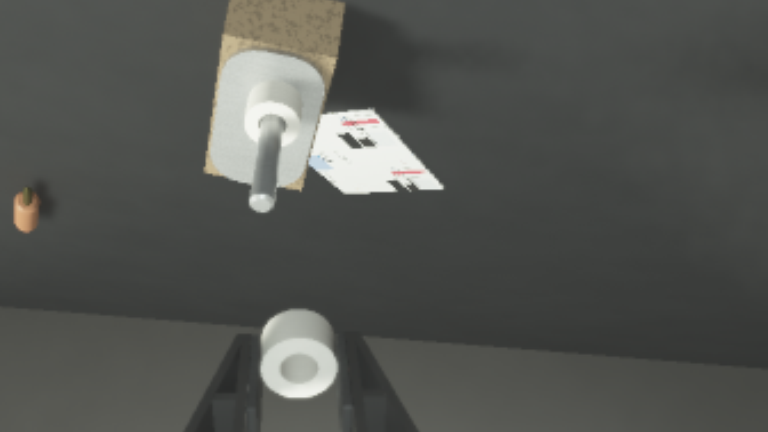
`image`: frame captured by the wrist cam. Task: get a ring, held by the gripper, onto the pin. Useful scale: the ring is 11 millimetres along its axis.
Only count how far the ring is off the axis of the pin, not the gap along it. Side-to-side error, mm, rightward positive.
12.5 mm
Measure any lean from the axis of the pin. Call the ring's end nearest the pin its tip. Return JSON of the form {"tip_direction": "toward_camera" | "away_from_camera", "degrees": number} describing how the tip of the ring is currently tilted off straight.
{"tip_direction": "away_from_camera", "degrees": 18}
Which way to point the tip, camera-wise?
Toward the camera.
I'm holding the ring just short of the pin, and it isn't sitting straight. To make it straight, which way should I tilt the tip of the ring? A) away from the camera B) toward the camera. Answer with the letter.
B
